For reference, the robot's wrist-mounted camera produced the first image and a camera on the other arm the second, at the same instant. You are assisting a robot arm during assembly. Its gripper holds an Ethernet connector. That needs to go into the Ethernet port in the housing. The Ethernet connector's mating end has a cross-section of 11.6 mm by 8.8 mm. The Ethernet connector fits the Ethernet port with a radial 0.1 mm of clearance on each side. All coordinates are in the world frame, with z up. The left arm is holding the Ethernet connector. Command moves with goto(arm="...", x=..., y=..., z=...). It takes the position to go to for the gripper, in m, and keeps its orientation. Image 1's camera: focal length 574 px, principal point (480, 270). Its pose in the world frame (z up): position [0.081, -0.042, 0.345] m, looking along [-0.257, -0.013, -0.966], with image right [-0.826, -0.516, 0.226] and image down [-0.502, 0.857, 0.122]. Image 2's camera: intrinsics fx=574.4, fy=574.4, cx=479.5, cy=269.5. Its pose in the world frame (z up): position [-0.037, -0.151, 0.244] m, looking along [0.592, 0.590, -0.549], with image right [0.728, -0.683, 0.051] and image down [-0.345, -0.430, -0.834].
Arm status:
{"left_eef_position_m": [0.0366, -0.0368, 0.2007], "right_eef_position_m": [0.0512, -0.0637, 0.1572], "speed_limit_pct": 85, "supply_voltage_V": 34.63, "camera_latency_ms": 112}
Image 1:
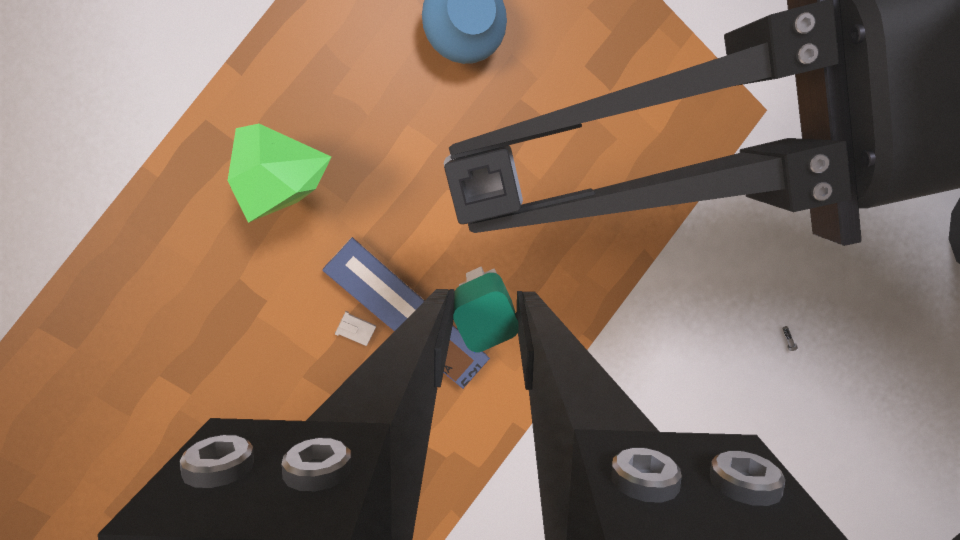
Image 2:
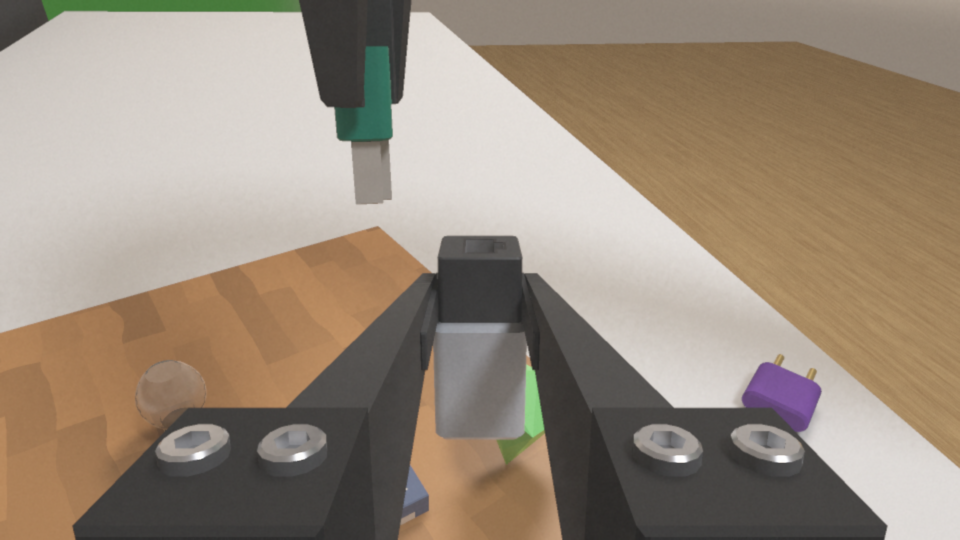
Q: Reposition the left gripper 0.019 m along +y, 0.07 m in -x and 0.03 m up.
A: goto(arm="left", x=-0.0334, y=-0.0178, z=0.2307)

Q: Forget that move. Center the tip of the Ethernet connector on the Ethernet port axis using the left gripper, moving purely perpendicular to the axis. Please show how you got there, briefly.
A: Now at [0.0366, -0.0368, 0.2007]
Move by [0.0153, -0.0236, 0.0032]
x: 0.0366 + 0.0153 = 0.0519
y: -0.0368 - 0.0236 = -0.0604
z: 0.2007 + 0.0032 = 0.2039
=> goto(arm="left", x=0.0519, y=-0.0604, z=0.2039)
